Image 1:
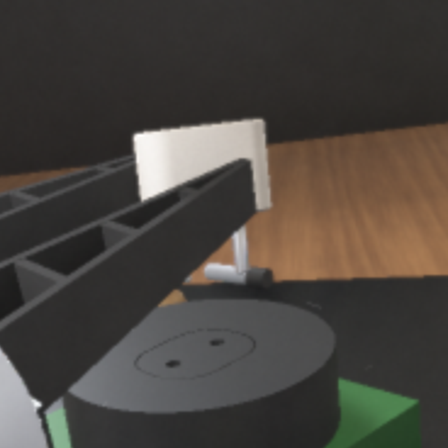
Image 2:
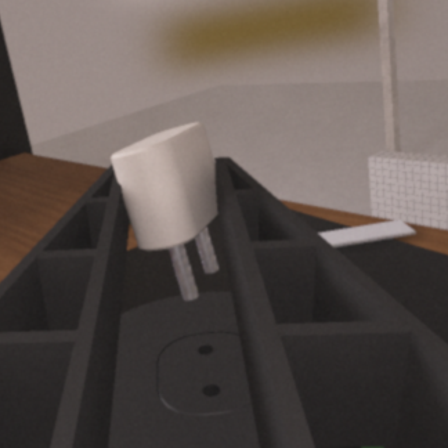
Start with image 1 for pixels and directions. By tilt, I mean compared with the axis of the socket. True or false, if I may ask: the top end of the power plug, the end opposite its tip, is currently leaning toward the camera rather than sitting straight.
False

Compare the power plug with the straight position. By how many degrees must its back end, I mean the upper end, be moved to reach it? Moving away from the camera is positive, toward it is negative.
-10.3°

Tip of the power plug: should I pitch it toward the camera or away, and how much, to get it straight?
Away, 10.3°

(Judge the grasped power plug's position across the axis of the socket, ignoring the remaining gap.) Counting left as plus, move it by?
8.5 mm

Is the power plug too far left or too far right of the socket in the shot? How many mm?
Right, 8.5 mm

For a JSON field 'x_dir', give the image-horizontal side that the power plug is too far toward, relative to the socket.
right

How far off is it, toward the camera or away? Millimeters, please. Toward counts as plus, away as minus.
-4.6 mm

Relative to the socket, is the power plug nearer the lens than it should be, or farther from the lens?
Farther
